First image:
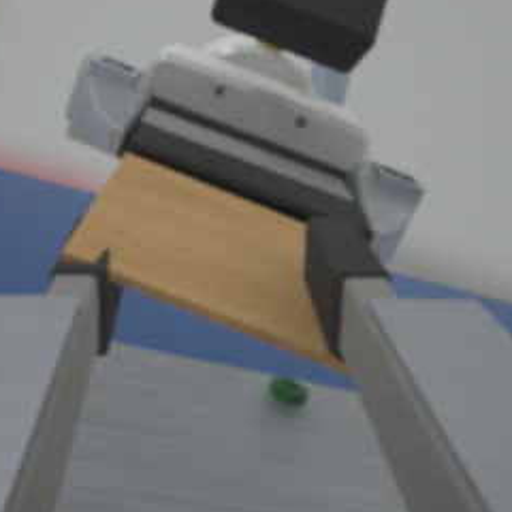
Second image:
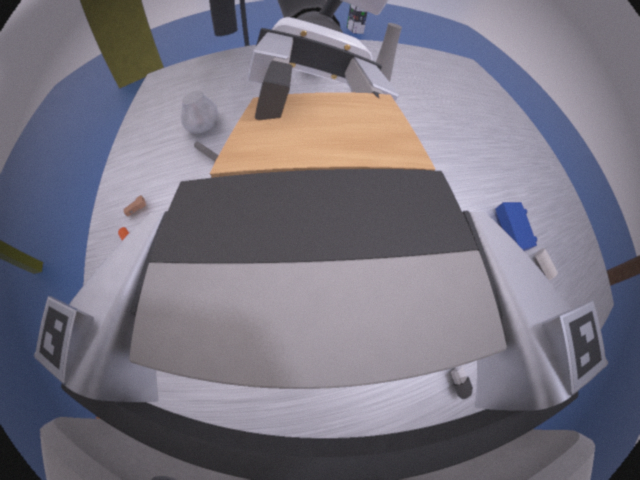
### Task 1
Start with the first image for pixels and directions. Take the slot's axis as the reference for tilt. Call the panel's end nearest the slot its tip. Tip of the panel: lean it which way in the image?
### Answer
Left
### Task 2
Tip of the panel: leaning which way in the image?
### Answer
Right
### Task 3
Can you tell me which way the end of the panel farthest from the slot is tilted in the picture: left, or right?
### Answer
Left
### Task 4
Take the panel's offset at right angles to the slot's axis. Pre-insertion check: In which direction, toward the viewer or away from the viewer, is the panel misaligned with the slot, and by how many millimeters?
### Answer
Toward the viewer, 2 mm
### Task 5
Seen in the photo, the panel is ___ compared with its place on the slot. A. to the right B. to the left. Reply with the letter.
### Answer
B
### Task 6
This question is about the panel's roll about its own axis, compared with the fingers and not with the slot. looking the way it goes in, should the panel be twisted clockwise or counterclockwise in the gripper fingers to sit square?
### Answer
counterclockwise
